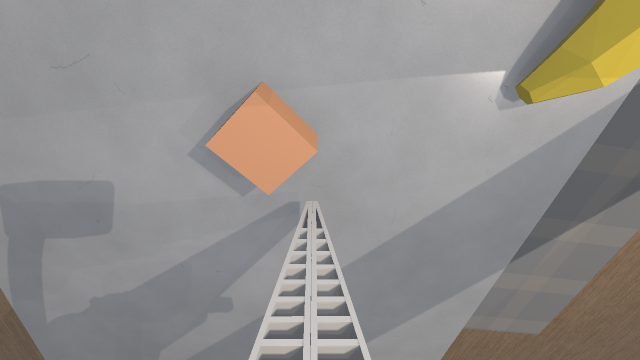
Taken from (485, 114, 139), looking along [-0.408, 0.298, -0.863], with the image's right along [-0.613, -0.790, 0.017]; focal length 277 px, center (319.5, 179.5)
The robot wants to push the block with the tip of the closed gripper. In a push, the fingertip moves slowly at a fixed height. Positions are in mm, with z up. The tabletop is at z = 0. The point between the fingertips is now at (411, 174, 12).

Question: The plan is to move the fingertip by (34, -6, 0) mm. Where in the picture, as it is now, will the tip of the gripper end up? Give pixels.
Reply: (279, 164)

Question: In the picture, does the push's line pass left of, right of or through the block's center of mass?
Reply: Through it

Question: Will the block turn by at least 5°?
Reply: No

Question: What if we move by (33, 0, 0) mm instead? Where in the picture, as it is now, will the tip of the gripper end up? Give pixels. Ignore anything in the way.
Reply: (271, 172)
